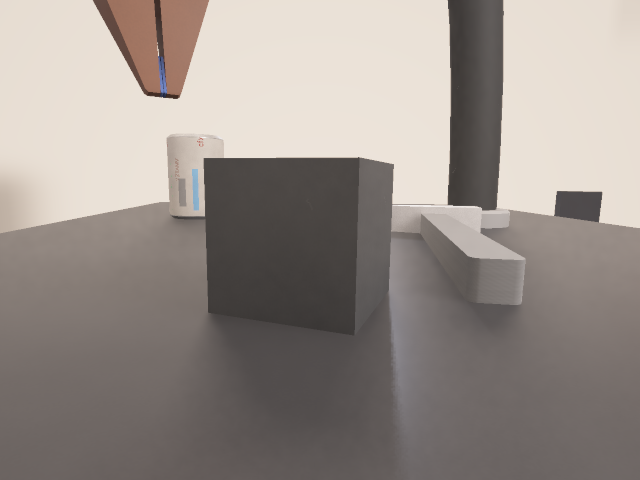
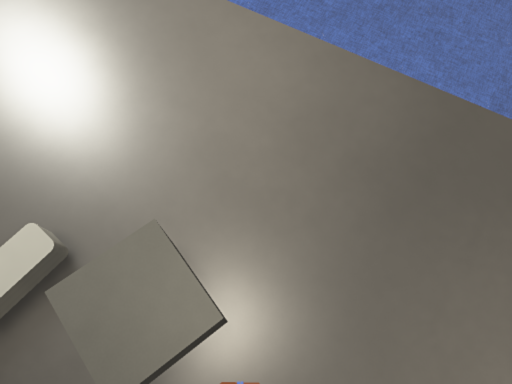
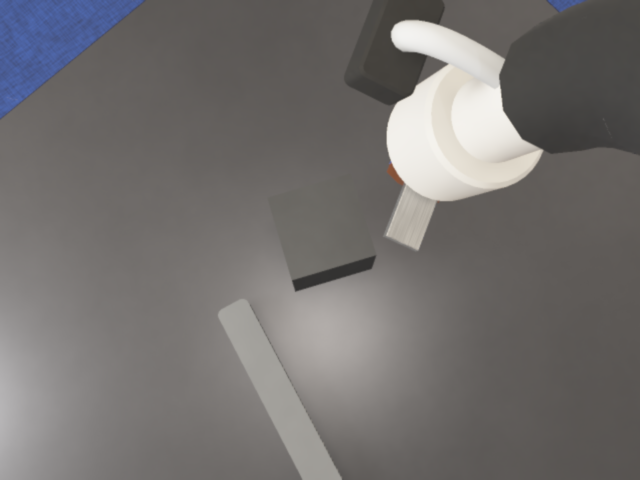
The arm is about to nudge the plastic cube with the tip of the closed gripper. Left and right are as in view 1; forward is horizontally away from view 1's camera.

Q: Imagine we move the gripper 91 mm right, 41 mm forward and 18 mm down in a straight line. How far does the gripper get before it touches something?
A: All the way
